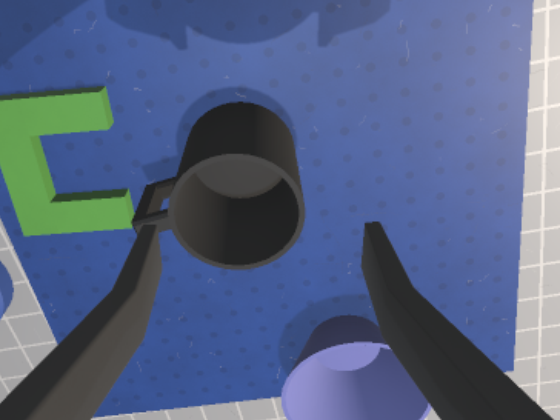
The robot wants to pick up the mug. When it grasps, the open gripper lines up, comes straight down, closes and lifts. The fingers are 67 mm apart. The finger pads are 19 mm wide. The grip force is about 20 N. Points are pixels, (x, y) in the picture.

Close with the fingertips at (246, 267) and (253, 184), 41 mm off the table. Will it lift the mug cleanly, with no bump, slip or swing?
Yes
